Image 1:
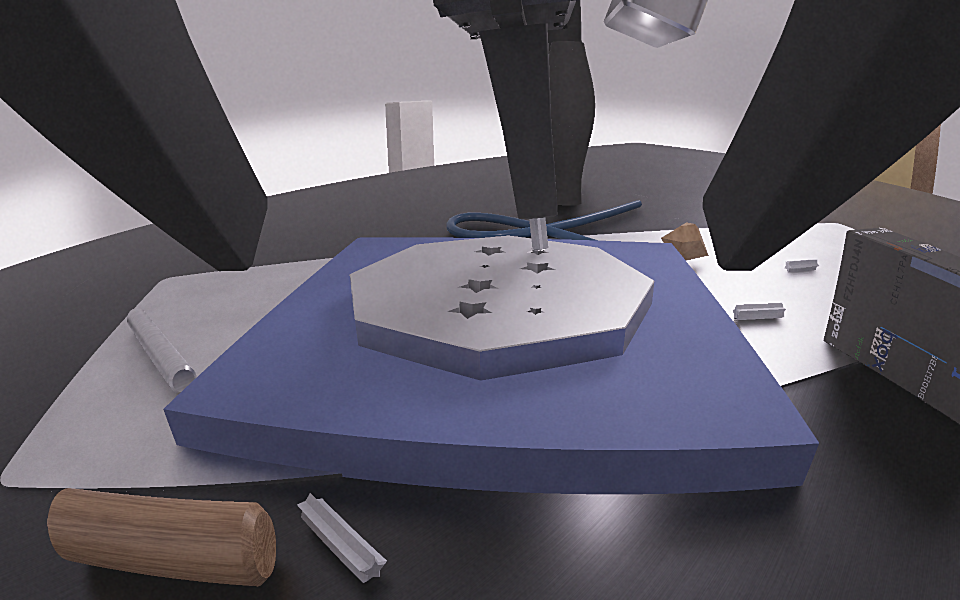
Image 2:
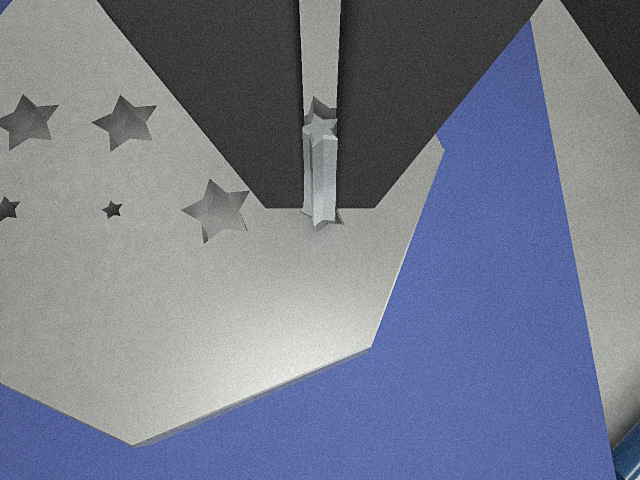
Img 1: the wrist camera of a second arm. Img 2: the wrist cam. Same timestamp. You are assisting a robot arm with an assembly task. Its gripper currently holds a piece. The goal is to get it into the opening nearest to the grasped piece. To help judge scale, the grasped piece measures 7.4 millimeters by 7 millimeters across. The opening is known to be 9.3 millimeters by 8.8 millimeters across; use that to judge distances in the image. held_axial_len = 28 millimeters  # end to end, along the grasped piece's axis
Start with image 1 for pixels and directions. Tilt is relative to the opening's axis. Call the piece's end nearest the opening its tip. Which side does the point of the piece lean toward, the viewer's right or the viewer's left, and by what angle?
The viewer's right, 7°
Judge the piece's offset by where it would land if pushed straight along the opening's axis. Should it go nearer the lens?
No
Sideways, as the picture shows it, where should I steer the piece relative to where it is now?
Further left
